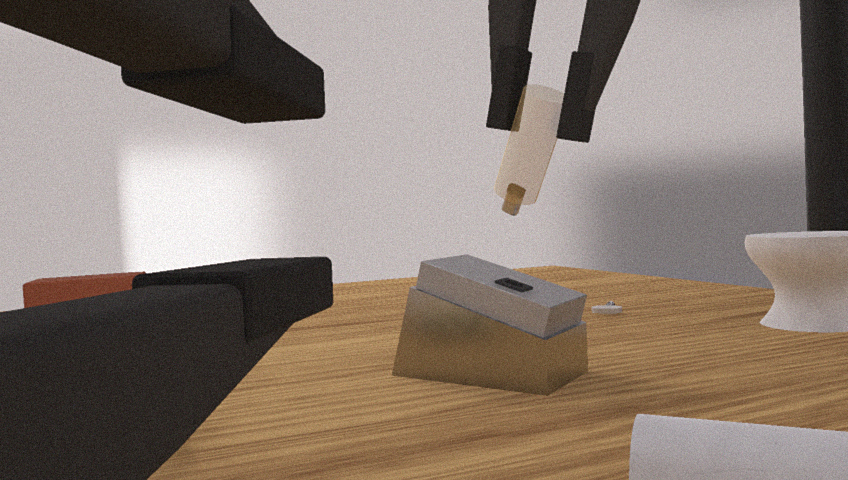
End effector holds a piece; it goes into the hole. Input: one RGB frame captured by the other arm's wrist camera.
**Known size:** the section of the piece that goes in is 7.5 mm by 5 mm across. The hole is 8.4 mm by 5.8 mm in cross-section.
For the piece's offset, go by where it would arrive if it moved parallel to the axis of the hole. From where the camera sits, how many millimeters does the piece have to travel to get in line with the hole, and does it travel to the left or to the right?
8.6 mm, to the right

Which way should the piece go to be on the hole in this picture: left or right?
right

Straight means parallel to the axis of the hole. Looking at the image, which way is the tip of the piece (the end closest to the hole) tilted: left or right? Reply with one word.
left

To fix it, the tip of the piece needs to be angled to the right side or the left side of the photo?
It needs to be angled to the right side.

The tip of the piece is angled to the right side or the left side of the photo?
It is angled to the left side.

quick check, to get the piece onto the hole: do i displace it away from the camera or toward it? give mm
toward the camera, 5.4 mm

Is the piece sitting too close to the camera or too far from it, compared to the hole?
Too far

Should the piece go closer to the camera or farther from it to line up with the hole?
Closer

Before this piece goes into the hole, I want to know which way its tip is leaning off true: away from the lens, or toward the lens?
Away from the lens

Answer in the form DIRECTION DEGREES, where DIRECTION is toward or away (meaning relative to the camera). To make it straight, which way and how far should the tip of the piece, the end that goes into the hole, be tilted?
toward 19.5
